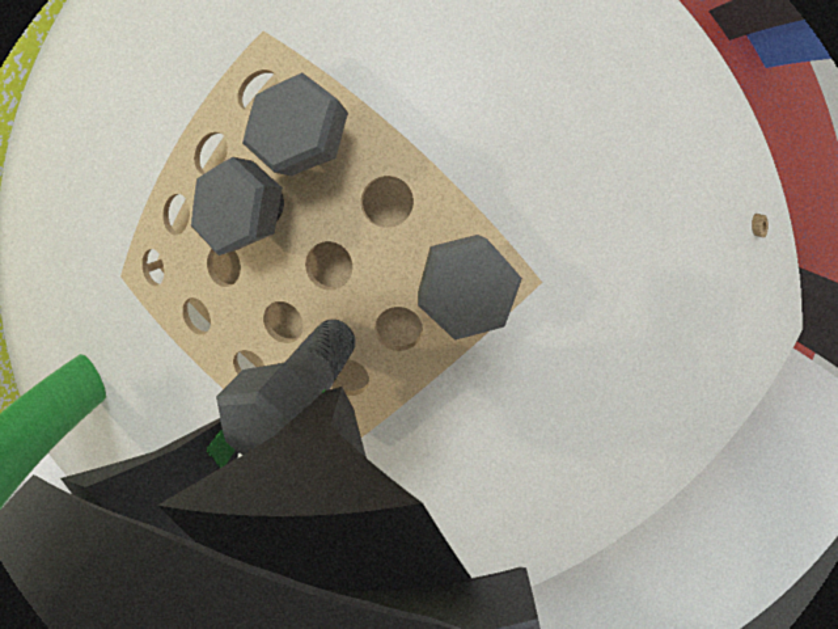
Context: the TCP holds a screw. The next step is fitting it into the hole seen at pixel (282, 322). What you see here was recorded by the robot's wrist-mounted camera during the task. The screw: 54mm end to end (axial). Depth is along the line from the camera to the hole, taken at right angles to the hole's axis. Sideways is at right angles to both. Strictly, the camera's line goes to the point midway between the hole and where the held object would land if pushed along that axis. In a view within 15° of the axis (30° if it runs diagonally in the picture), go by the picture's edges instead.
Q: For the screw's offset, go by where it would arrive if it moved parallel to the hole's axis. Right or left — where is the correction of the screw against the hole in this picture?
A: Left
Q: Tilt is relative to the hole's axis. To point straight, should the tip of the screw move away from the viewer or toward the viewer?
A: away
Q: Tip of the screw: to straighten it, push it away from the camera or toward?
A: Away
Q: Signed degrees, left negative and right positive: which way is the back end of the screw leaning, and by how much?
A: -3°
